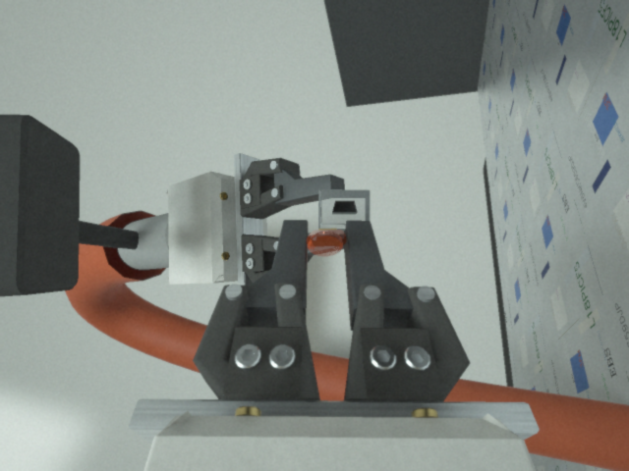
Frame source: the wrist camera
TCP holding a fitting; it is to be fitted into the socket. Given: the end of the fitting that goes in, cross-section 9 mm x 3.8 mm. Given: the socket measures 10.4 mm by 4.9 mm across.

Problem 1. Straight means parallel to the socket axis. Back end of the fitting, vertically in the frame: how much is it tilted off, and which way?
8°, down
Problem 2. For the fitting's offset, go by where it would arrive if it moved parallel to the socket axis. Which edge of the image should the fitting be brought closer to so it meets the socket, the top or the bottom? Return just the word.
top
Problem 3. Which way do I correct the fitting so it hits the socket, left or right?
right
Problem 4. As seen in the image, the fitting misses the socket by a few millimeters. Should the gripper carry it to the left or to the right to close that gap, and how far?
To the right, 6.9 mm
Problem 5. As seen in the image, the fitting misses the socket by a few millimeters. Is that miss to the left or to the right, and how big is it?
To the left, 6.9 mm
